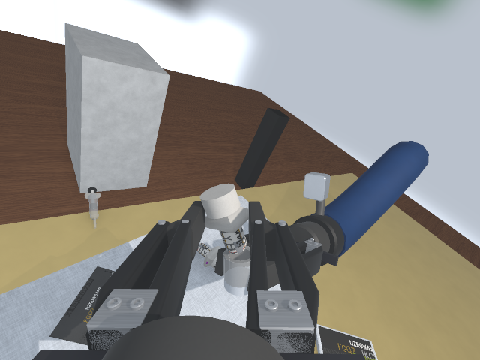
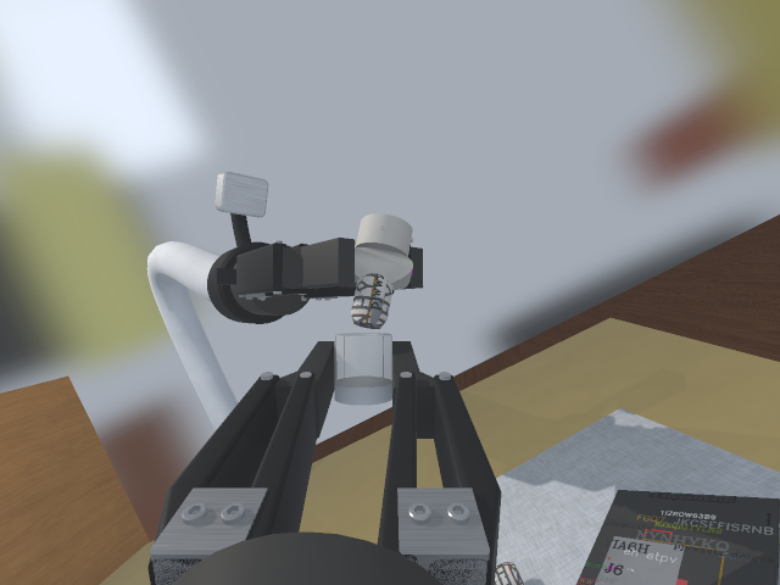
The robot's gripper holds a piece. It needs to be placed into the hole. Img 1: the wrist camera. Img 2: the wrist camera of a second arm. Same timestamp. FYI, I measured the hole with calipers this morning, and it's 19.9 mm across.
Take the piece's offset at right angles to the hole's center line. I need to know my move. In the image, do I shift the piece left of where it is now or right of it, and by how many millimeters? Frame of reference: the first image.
Right of it, 2.1 mm
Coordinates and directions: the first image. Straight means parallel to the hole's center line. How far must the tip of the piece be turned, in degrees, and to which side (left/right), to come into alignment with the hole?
16.9 degrees, left
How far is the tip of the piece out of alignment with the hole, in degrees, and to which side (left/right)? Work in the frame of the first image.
16.9 degrees, right
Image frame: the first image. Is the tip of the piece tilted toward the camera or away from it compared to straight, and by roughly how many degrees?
Away from the camera, 4.8°
